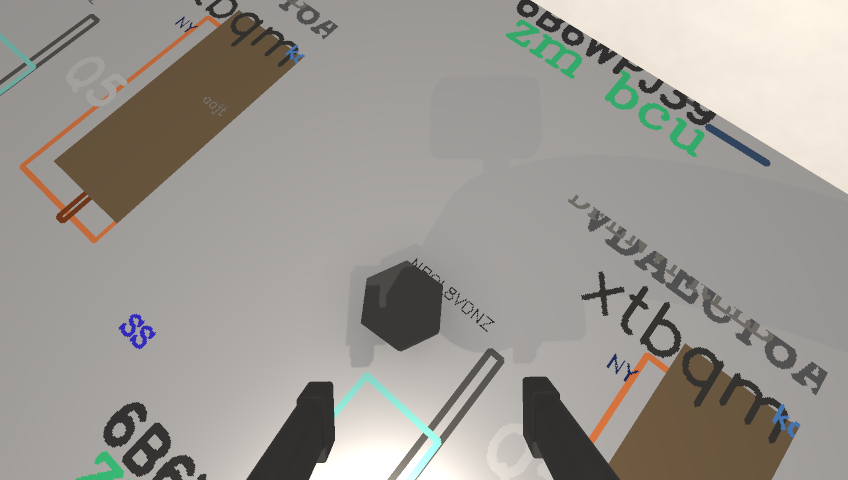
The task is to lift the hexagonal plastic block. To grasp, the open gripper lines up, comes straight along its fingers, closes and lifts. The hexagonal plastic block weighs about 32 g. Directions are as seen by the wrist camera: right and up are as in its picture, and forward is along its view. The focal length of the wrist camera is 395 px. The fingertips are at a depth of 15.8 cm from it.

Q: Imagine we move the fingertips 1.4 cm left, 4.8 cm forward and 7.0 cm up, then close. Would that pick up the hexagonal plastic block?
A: No
